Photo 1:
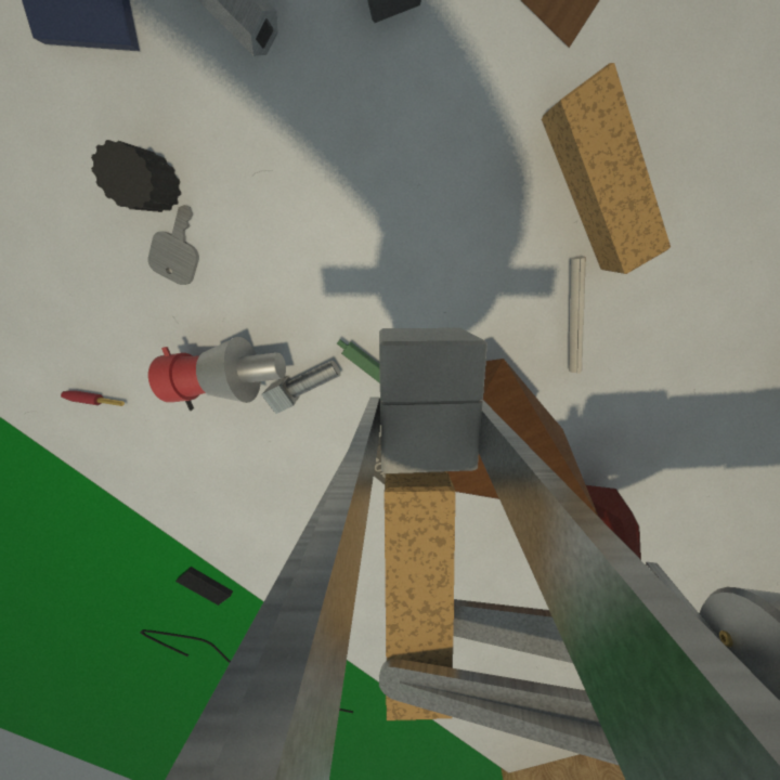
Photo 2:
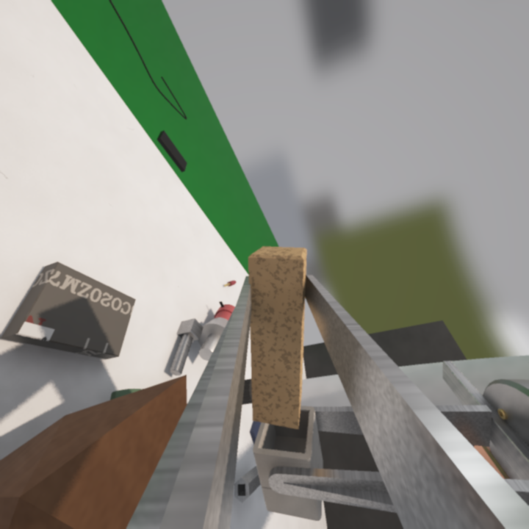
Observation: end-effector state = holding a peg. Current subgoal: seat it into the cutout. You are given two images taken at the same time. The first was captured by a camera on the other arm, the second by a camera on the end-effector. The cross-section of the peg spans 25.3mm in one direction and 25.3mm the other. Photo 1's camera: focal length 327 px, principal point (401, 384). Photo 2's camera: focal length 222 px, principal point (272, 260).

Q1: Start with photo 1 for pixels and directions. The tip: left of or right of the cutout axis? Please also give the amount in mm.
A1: Left, 2.3 mm
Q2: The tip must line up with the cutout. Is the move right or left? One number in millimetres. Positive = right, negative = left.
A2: 2.3
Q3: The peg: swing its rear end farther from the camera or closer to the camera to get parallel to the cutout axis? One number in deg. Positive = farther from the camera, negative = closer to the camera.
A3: 10
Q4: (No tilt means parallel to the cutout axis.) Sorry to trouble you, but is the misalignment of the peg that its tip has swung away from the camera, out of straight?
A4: Yes
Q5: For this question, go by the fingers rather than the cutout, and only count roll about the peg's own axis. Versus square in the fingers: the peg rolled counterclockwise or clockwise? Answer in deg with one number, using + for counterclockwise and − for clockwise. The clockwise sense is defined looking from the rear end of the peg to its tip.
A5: -14
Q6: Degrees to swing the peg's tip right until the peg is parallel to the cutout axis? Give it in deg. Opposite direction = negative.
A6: 1
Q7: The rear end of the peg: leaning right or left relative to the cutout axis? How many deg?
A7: Right, 1 degree
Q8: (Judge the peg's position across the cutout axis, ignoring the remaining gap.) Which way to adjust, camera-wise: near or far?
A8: Near.
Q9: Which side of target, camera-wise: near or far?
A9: Far.
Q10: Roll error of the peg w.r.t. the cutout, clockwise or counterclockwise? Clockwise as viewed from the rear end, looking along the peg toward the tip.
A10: Counterclockwise
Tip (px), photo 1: (417, 474)
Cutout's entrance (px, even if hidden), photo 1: (424, 448)
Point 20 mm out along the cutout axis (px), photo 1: (423, 494)
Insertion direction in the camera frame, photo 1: [0.00, -0.96, -0.29]
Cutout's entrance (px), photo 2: (285, 427)
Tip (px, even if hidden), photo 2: (279, 406)
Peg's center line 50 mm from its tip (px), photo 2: (279, 331)
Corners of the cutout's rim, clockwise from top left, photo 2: (270, 407), (309, 410), (304, 452), (258, 447)
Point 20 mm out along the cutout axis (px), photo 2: (280, 399)
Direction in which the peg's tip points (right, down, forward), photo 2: [0.00, 0.97, 0.23]
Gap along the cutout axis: 12.5 mm
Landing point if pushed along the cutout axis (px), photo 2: (282, 424)
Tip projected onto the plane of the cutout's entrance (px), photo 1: (418, 445)
